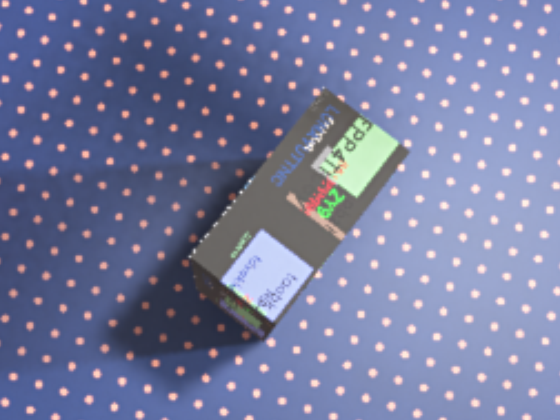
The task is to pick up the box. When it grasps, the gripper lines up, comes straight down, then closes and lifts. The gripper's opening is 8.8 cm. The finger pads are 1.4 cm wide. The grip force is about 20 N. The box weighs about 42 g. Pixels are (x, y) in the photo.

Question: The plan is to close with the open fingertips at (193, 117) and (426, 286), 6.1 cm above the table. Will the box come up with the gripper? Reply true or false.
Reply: true
